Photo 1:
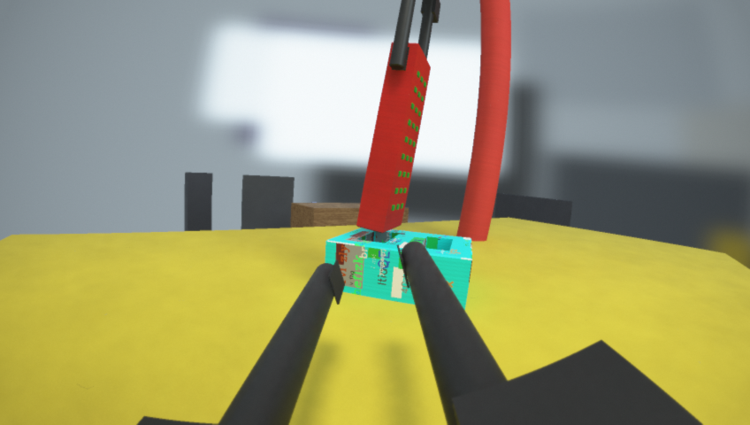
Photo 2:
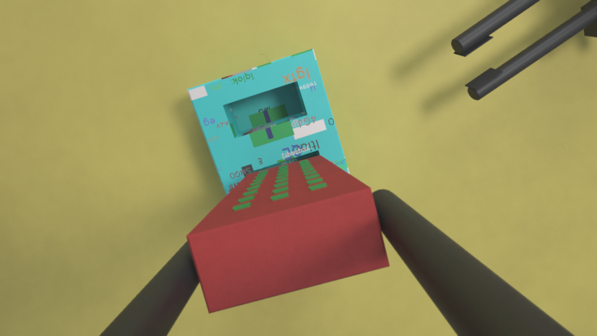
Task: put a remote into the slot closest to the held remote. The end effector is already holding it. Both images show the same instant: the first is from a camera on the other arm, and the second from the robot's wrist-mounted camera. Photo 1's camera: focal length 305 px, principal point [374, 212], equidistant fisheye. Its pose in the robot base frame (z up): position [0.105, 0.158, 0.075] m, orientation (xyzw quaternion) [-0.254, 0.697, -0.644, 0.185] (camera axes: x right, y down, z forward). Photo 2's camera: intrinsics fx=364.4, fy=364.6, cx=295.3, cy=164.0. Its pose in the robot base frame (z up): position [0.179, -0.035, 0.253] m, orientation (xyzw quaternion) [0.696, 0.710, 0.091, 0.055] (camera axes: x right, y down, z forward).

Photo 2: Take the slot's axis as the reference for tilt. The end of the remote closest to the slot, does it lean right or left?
It leans right.

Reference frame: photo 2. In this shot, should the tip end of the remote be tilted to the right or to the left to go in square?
It should be tilted to the left.

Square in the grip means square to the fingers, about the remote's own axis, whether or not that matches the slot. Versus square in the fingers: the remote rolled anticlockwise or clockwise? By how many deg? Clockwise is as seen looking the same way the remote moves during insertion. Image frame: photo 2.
0.0 degrees

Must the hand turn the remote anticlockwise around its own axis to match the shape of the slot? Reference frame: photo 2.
yes

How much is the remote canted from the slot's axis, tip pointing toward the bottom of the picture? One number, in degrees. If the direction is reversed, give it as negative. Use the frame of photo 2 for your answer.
7.1
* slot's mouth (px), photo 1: [379, 236]
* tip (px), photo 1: [380, 226]
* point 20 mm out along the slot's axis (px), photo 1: [381, 209]
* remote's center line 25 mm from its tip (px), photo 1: [386, 193]
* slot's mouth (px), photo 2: [287, 177]
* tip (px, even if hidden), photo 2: [288, 180]
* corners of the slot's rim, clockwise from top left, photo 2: [246, 172], [318, 150], [327, 181], [257, 203]
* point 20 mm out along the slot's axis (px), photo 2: [288, 185]
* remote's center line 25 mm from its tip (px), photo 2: [288, 186]
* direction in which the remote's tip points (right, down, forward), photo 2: [-0.02, -0.08, 1.00]
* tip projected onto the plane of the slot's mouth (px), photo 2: [287, 177]
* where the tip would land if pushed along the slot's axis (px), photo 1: [379, 236]

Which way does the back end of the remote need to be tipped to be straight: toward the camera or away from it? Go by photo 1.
The back end needs to be tipped away from the camera.

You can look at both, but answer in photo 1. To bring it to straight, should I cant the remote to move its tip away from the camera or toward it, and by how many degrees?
Tip toward the camera, 2.6°
